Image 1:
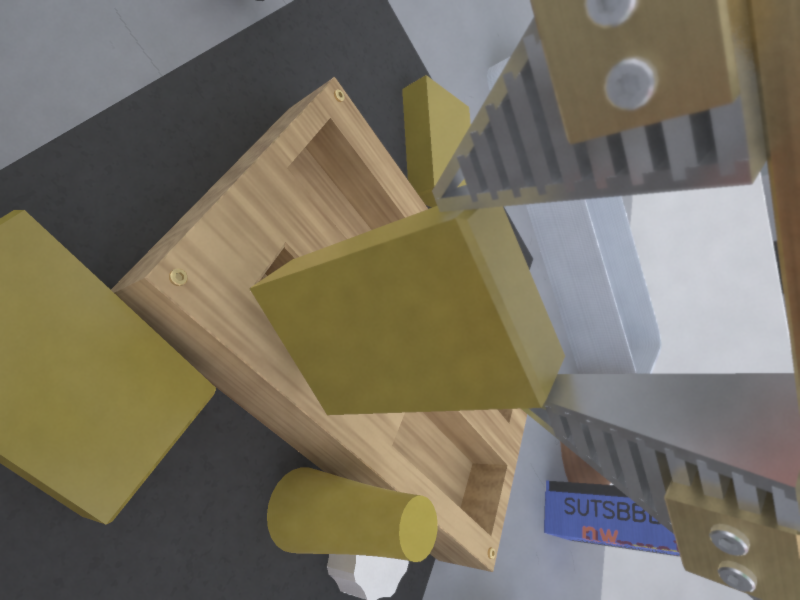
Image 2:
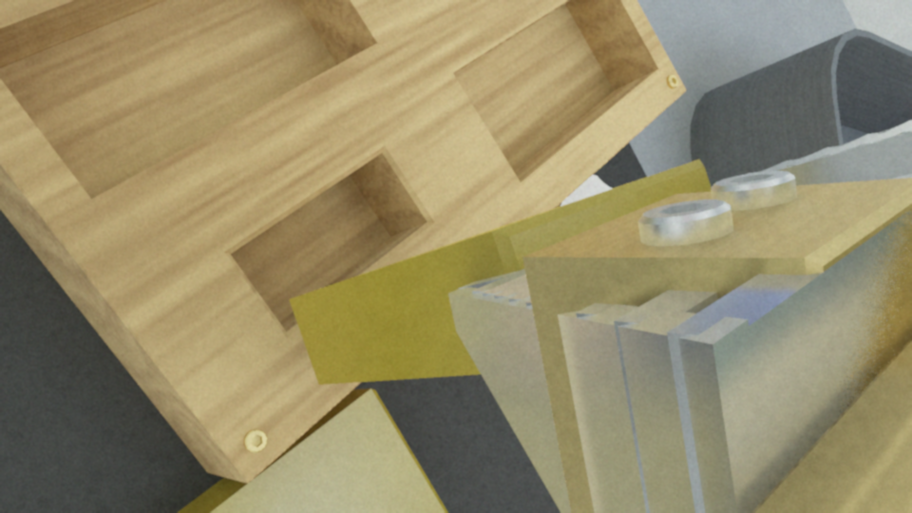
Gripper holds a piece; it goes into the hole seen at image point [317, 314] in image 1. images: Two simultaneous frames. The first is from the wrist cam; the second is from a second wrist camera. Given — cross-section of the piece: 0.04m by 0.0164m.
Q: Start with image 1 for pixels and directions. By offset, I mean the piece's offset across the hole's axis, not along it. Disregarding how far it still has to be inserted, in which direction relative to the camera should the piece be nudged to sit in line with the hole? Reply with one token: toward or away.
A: away
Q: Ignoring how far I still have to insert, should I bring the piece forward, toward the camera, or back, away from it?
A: I should bring it back.
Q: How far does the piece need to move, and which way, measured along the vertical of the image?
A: 5.9 mm toward the top
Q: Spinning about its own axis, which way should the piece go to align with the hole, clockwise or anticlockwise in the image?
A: It should go anticlockwise.
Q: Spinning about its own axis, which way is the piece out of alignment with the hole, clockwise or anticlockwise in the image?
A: It's out clockwise.
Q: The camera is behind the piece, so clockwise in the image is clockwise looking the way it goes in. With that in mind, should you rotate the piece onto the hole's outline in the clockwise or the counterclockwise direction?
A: Rotate it in the counterclockwise direction.
